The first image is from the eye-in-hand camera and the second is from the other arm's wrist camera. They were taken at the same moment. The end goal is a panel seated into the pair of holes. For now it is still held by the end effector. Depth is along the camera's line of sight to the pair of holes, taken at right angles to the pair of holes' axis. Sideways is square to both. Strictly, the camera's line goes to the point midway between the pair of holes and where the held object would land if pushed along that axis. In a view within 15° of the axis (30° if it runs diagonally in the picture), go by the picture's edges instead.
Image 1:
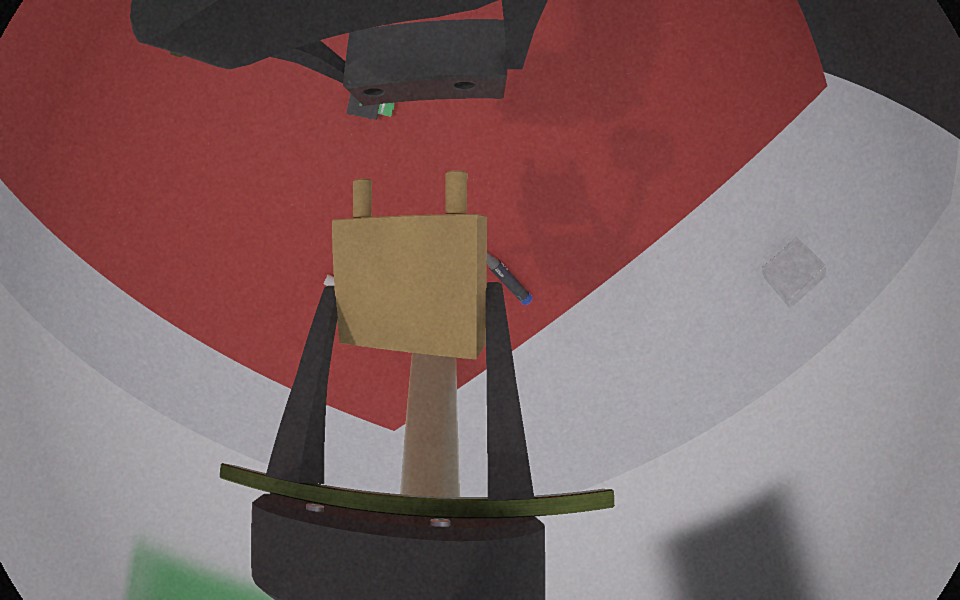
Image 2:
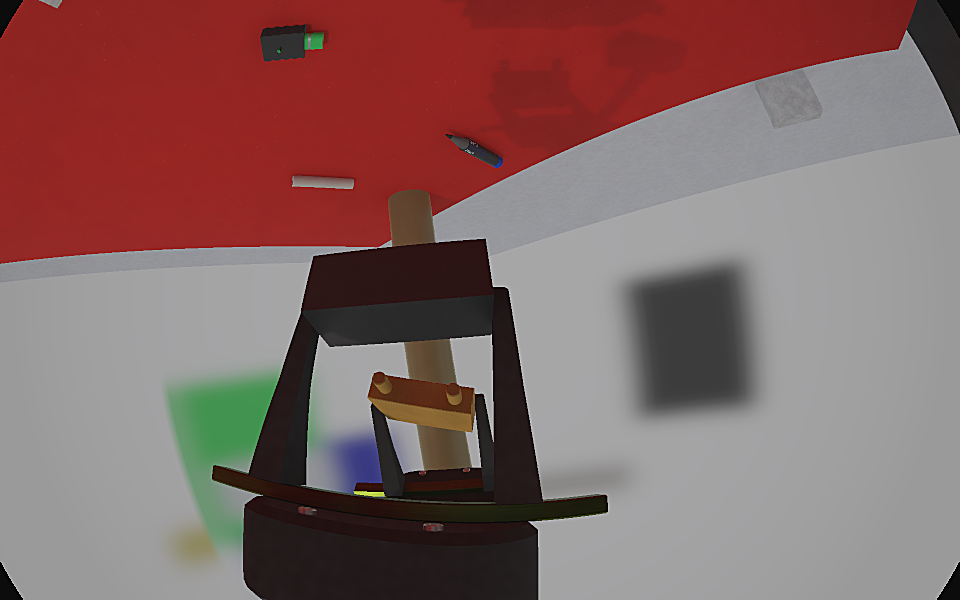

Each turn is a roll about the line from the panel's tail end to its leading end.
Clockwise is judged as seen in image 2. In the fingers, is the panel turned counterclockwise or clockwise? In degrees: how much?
13 degrees clockwise
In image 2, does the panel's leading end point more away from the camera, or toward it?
Toward
